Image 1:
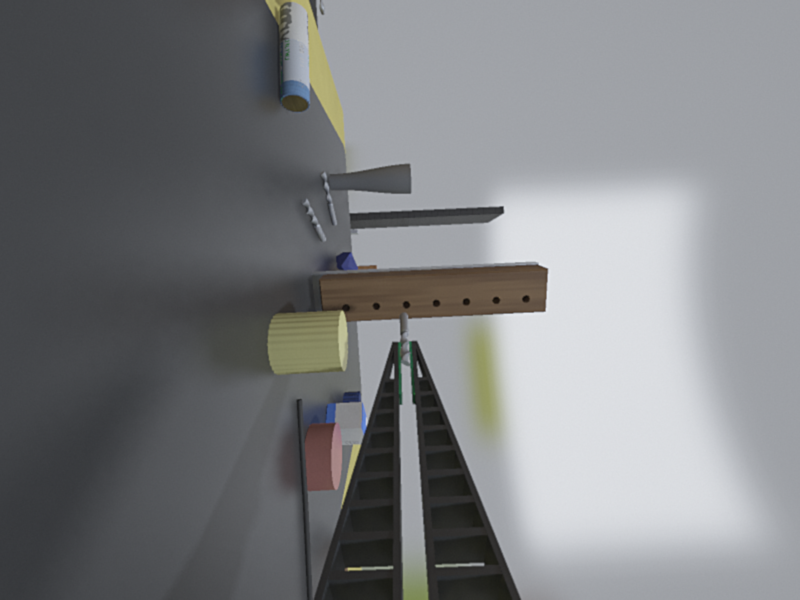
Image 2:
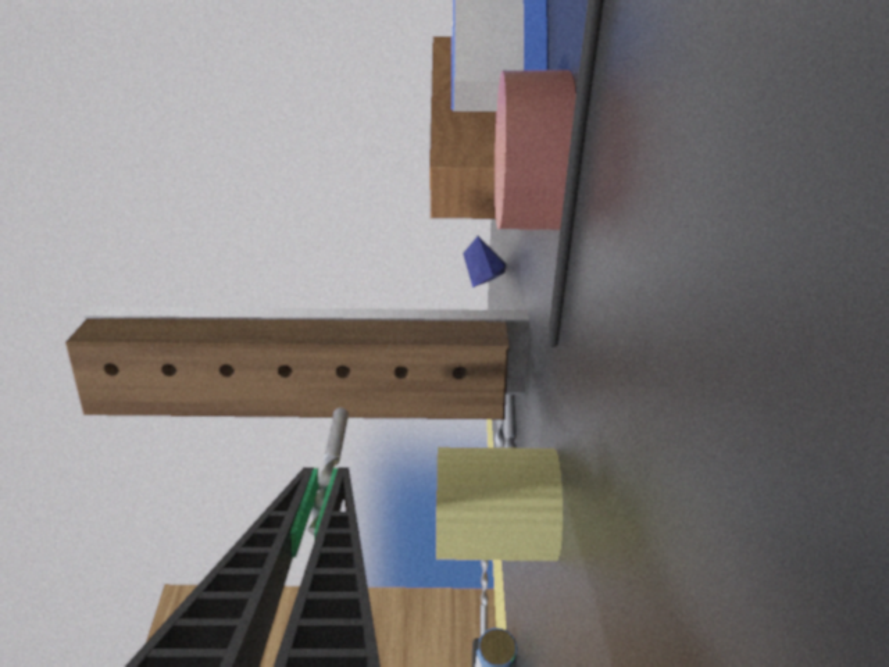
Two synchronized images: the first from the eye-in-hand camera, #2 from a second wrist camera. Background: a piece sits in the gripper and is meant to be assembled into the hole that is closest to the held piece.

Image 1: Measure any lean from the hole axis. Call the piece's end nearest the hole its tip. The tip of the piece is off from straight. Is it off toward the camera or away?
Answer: toward
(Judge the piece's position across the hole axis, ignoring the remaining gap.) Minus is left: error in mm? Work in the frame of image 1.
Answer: -2.2 mm
